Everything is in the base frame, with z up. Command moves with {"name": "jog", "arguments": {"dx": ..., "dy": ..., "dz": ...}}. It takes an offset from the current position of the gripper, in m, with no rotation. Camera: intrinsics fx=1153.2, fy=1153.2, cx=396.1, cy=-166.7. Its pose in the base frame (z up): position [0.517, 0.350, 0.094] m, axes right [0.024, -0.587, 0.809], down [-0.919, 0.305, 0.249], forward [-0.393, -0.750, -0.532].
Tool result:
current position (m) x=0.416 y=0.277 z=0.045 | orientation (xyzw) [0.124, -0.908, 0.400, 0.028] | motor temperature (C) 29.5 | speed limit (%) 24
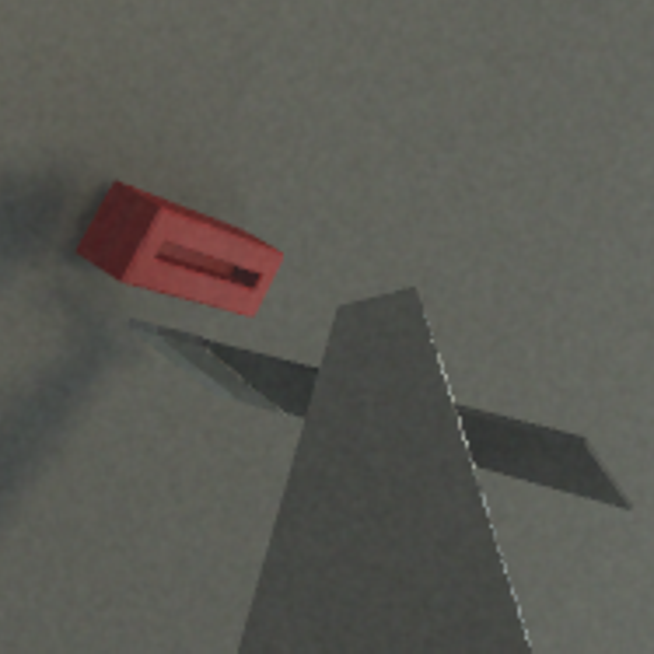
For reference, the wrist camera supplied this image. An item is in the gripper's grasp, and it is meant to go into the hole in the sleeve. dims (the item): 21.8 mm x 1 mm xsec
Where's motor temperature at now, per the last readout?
29.5 C

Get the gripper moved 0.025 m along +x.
{"name": "jog", "arguments": {"dx": 0.025, "dy": 0.000, "dz": 0.000}}

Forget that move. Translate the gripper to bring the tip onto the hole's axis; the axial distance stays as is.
{"name": "jog", "arguments": {"dx": 0.007, "dy": -0.008, "dz": 0.000}}
